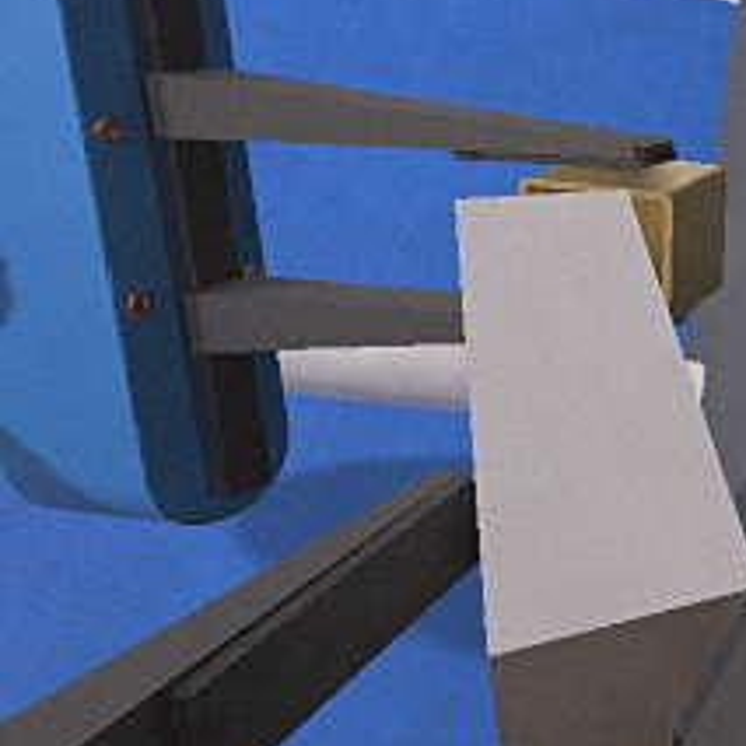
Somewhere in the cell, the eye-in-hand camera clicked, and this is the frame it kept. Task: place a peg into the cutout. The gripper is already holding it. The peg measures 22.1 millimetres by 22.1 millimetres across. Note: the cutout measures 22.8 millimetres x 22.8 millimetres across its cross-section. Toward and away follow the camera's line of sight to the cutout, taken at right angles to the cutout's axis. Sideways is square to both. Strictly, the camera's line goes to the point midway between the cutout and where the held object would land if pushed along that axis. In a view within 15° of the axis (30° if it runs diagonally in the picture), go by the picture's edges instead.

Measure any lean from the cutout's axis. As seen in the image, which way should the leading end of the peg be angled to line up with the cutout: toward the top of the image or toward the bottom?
bottom

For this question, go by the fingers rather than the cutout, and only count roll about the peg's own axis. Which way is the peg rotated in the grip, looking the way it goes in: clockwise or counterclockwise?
clockwise

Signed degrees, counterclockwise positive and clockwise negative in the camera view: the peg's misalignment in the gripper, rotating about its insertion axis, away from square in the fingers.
-5°

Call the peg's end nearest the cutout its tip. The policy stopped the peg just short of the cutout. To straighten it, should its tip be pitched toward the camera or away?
Its tip should be pitched toward the camera.

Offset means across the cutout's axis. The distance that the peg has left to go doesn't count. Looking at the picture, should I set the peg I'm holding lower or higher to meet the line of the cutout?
lower

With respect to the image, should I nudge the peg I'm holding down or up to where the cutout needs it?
down

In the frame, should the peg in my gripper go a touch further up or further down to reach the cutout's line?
down

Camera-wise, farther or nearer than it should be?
Nearer

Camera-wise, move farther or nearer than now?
Farther
